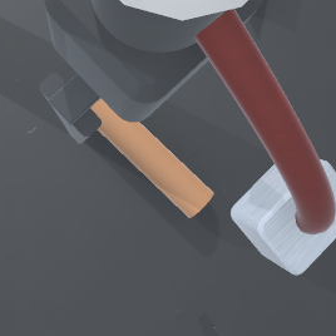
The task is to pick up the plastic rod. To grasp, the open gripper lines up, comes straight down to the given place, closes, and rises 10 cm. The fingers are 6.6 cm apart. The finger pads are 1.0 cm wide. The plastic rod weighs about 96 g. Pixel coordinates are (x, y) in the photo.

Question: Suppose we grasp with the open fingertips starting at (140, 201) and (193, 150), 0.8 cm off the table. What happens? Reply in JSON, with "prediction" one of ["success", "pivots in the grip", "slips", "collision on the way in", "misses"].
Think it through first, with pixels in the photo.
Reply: Way in: clear.
The fingers overlap it by 2.2 cm from their tips.
Width at the pads: 3.0 cm
Once gripped, the pads press on it head-on.
Weight: about 96 g
Center of mass: (140, 146), 3.5 cm horizontally from the middle of where it's gripped
The pads can hold that.
Answer: {"prediction": "success"}
